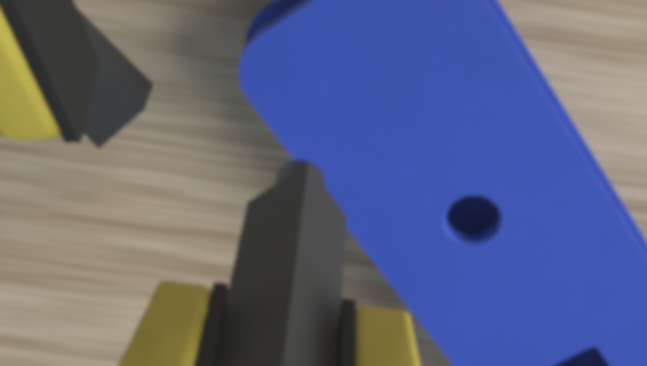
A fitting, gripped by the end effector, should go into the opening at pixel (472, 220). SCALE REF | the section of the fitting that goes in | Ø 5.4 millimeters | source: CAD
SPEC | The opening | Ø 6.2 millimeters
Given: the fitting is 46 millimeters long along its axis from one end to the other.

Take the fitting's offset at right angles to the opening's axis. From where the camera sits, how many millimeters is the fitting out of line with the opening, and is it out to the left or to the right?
18.9 mm, to the left
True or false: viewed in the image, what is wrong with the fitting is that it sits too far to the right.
False
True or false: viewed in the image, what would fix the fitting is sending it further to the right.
True
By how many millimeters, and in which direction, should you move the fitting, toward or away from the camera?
9.8 mm away from the camera
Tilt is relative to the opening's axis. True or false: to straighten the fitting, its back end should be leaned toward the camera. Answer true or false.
false
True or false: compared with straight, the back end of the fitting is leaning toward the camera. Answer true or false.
true
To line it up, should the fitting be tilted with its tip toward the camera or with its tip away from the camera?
Tilt it 6.4° with its tip toward the camera.
